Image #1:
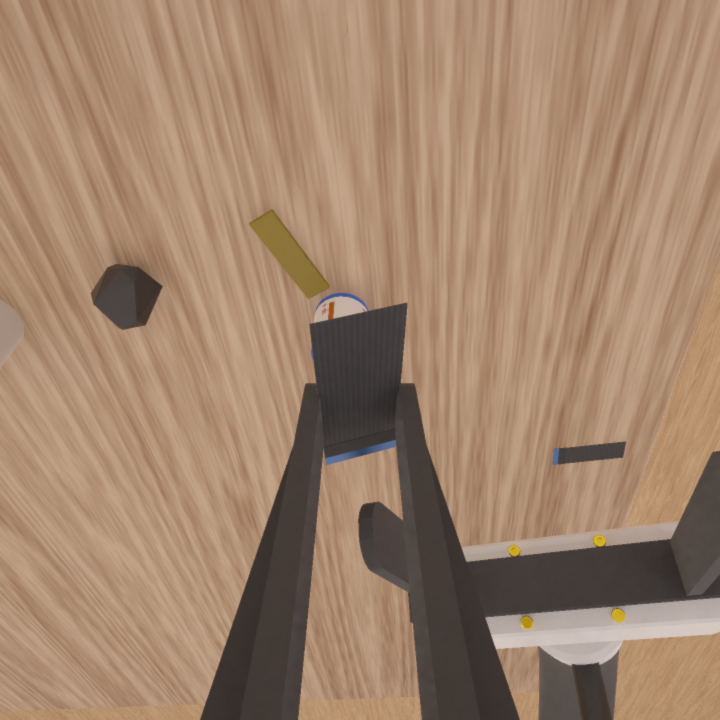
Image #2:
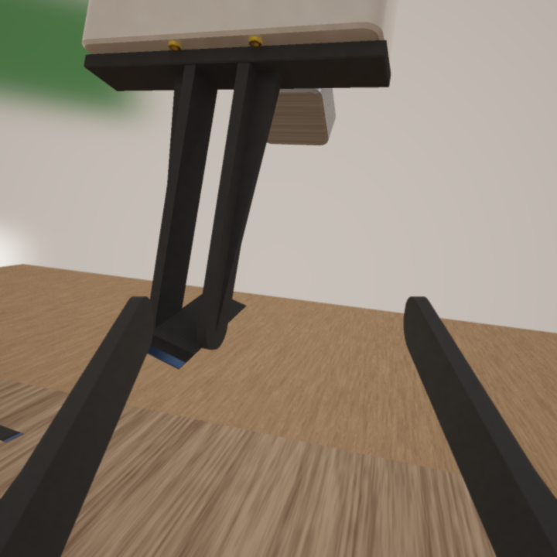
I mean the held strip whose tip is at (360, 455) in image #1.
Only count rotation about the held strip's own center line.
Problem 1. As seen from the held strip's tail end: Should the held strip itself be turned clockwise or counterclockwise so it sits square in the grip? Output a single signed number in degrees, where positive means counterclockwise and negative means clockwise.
-16
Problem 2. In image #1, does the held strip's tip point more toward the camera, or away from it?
Away
